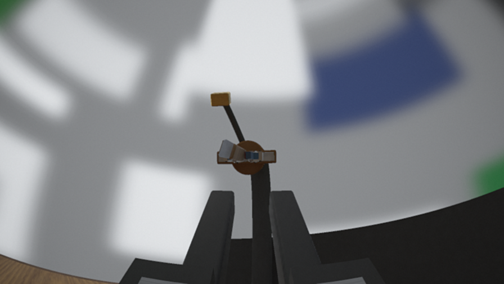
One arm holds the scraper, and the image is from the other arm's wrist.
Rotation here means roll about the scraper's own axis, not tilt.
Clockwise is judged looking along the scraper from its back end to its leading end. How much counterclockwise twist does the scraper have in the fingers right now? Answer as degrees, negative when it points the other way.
+18.9
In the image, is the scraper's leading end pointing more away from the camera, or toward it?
toward
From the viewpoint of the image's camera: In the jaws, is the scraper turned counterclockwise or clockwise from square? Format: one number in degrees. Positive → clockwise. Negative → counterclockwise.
+18.9
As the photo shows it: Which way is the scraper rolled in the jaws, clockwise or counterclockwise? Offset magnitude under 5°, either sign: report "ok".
clockwise
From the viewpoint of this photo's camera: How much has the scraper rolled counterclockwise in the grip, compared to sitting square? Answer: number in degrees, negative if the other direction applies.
-18.9
